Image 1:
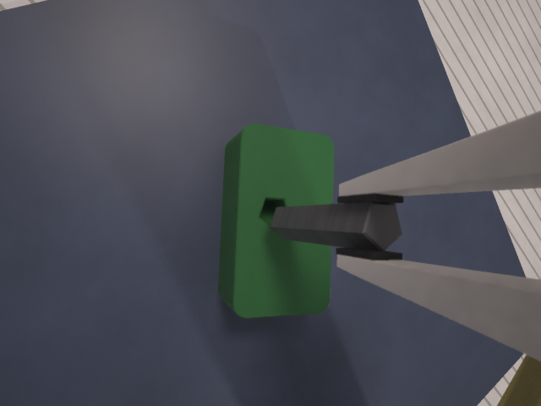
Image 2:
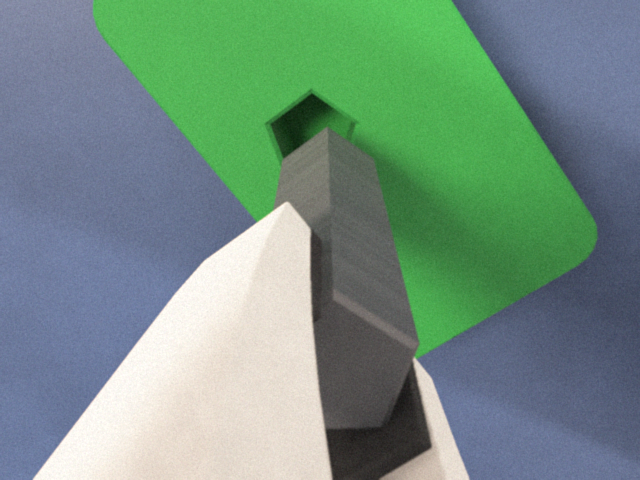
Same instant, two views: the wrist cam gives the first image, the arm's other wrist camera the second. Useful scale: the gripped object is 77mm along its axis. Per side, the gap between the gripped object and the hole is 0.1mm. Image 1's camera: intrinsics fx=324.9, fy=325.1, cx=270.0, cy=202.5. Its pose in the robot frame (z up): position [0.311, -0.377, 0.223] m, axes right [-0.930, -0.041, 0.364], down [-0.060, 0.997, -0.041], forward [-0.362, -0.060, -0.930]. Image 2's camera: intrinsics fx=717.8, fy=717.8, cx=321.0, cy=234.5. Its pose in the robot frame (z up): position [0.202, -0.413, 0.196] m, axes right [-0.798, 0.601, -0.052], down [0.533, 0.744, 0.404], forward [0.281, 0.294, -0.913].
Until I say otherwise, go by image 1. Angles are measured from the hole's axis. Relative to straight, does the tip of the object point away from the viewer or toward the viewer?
toward
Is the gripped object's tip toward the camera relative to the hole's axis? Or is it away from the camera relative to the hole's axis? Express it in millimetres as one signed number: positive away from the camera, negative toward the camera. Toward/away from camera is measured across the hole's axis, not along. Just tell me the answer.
0.7
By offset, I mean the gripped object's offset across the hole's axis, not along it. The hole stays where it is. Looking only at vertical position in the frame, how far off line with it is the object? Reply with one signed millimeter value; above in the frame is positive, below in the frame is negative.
-5.3 mm
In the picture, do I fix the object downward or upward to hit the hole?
Fix it upward in the picture.
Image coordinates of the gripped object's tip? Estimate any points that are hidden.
[284, 221]
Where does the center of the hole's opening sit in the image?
[274, 212]
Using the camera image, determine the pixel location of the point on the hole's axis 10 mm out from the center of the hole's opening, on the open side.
[281, 212]
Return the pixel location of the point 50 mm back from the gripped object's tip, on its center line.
[337, 223]
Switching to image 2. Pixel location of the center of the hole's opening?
[312, 138]
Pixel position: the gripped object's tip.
[328, 172]
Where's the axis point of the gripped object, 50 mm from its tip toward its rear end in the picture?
[331, 270]
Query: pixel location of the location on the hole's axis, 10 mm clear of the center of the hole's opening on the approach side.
[309, 152]
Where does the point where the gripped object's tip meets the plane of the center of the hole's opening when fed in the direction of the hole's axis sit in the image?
[330, 154]
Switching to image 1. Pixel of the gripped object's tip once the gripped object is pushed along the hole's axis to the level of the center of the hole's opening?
[276, 221]
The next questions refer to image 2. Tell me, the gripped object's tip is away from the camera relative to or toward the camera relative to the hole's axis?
away
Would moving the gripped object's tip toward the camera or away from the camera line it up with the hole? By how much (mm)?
toward, 2.9 mm
